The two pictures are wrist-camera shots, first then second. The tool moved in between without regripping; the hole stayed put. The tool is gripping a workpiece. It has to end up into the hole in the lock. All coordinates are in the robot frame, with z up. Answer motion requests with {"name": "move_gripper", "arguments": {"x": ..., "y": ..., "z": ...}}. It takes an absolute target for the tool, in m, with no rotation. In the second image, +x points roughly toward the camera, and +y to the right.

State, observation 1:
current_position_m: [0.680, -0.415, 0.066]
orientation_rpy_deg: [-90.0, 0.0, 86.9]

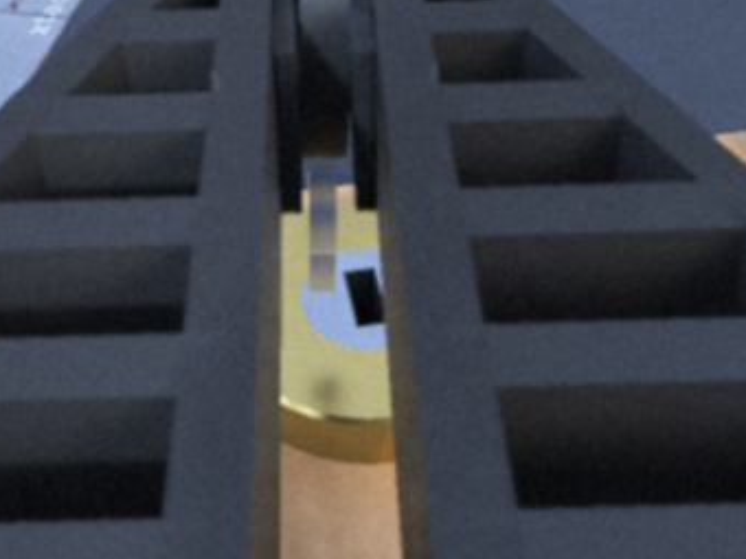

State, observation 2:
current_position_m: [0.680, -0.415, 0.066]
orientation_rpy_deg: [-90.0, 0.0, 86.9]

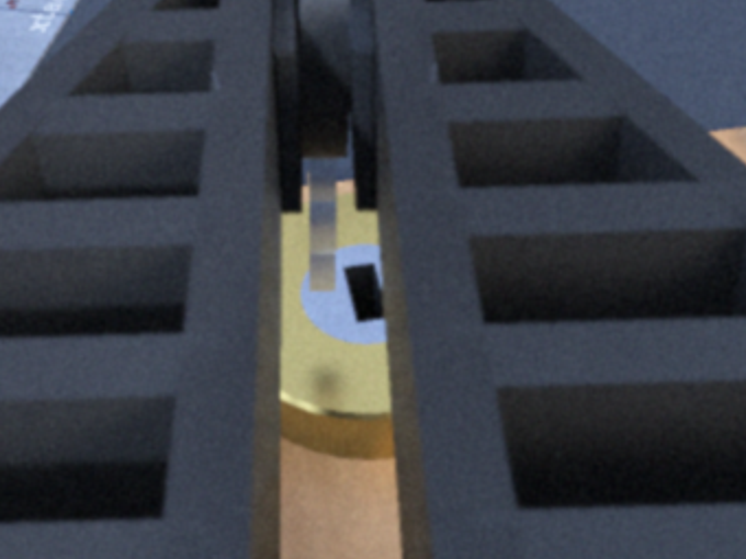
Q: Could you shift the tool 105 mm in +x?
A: {"name": "move_gripper", "arguments": {"x": 0.785, "y": -0.415, "z": 0.066}}
